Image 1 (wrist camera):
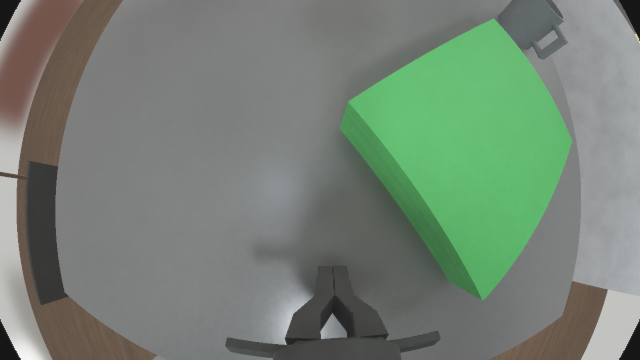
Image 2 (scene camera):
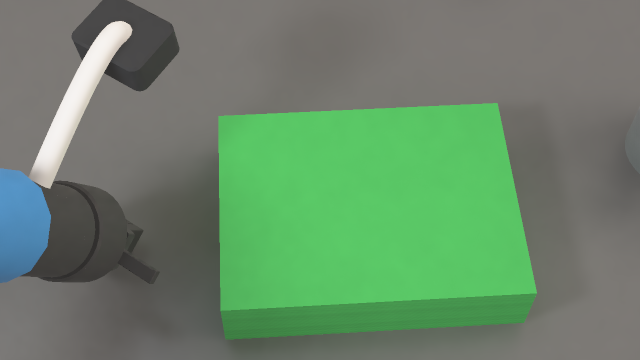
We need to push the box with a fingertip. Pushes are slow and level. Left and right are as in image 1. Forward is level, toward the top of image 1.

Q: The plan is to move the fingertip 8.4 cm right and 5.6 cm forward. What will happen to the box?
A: It slides along with almost no turn.

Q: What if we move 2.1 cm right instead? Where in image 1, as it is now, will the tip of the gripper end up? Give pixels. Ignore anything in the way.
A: (362, 275)
